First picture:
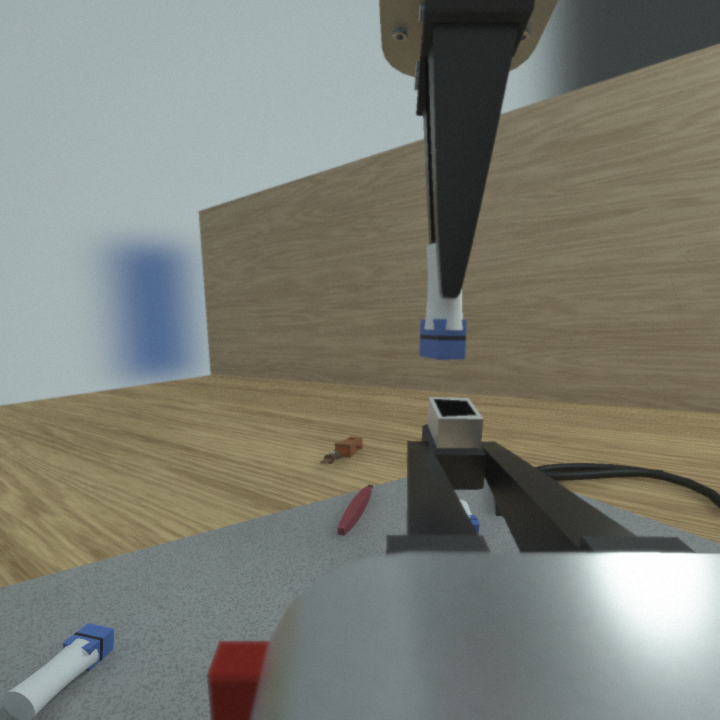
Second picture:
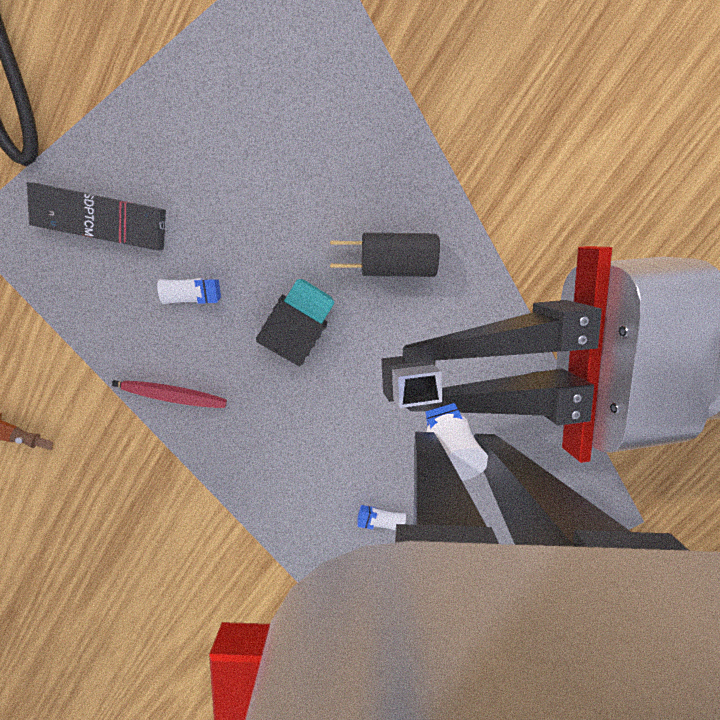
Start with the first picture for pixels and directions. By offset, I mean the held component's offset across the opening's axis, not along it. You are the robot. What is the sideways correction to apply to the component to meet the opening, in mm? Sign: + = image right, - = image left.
+4.7 mm

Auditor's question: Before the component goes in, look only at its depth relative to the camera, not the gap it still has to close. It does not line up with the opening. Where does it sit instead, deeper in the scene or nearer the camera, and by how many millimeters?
Nearer the camera, 3.9 mm

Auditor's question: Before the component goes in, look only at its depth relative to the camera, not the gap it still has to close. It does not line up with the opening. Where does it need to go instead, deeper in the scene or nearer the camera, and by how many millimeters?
Deeper in the scene, 3.9 mm

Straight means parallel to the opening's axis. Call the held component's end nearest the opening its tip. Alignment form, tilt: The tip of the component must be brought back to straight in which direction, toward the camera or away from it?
The tip must be brought back 10° away from the camera.

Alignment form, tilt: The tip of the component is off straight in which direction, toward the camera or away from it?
The tip is off straight by 10° toward the camera.

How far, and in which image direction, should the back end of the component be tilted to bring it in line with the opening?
2° to the right
